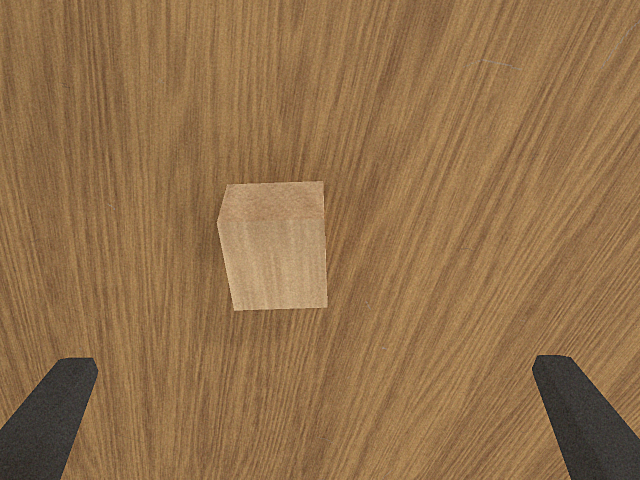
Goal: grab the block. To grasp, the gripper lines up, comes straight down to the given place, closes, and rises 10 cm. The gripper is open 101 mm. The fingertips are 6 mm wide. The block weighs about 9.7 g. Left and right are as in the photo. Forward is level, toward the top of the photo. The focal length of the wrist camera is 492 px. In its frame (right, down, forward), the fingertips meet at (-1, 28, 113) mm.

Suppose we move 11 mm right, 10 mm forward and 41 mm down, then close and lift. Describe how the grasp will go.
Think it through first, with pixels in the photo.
Open fingertips: (175, 224) and (531, 223)
Their height above the table: 7 mm
Way in: clear.
The fingers overlap it by 12 mm from their tips.
Width at the pads: 28 mm
Once gripped, the pads press on it about 10° from head-on.
Weight: about 9.7 g
Center of mass: (278, 246), 6 mm horizontally from the middle of where it's gripped
The pads can hold that.
Answer: It's held firmly, and lifts cleanly.

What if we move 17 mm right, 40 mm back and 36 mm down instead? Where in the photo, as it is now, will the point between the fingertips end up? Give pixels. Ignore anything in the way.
(366, 352)

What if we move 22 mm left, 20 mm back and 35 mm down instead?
(243, 314)
